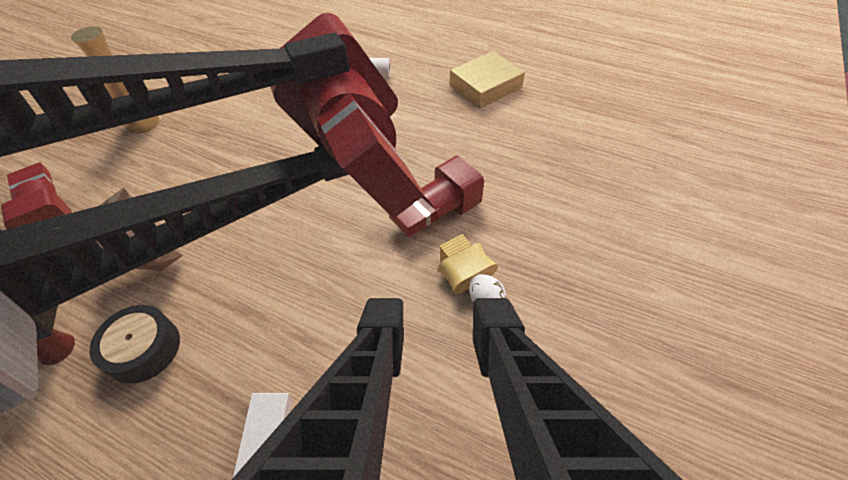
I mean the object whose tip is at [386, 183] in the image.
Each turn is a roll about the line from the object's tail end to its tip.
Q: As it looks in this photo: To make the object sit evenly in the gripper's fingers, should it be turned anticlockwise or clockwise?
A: clockwise
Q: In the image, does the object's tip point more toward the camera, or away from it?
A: toward
